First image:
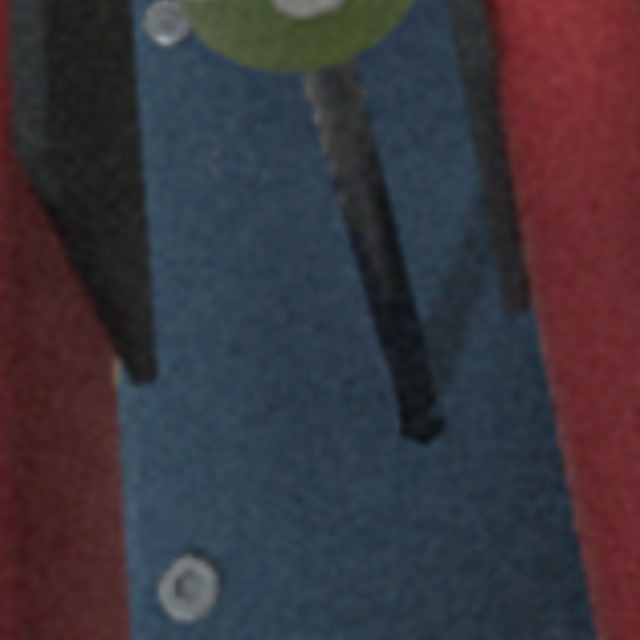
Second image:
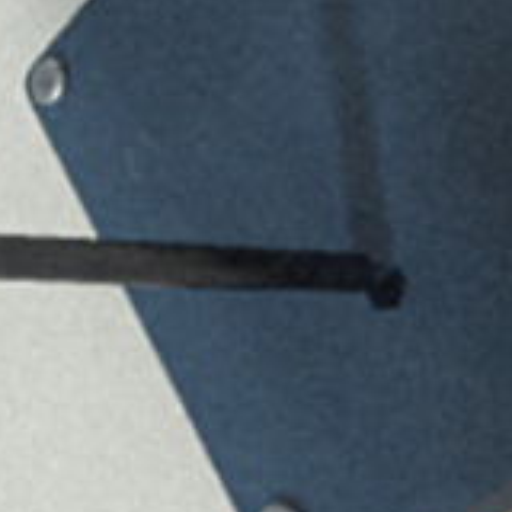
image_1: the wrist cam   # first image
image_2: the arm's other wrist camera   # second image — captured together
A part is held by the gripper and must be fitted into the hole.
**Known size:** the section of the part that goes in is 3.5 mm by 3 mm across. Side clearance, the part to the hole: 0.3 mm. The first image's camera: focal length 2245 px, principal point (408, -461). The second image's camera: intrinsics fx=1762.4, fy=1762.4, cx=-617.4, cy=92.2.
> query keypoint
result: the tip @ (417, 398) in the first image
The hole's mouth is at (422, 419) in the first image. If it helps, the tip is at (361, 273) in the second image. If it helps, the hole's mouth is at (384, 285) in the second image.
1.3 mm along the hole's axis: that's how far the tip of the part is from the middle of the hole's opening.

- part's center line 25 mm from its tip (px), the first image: (380, 260)
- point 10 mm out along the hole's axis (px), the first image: (419, 368)
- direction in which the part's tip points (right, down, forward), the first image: [0.11, 0.67, 0.73]
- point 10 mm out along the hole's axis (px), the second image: (286, 275)
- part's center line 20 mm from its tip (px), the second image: (146, 263)
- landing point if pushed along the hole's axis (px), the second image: (374, 274)
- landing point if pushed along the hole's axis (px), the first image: (417, 404)
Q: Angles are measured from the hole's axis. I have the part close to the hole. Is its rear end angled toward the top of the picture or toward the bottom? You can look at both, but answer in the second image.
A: Bottom
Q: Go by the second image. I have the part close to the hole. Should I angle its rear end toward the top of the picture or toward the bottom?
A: Top
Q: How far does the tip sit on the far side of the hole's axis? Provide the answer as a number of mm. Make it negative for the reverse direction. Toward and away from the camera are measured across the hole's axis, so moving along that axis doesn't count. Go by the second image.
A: 1.0
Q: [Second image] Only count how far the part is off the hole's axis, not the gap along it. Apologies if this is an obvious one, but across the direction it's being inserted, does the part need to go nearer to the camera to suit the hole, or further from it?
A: nearer
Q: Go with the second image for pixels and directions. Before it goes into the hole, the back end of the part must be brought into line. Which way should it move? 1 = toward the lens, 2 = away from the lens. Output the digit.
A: 1
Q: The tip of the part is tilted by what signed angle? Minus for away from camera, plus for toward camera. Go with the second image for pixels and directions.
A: +3.5°
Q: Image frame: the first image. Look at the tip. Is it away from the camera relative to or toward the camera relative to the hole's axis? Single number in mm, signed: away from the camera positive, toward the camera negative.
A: 1.2
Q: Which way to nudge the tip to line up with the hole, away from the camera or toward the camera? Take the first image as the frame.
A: toward
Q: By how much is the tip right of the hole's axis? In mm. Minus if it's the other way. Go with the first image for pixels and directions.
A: -0.3
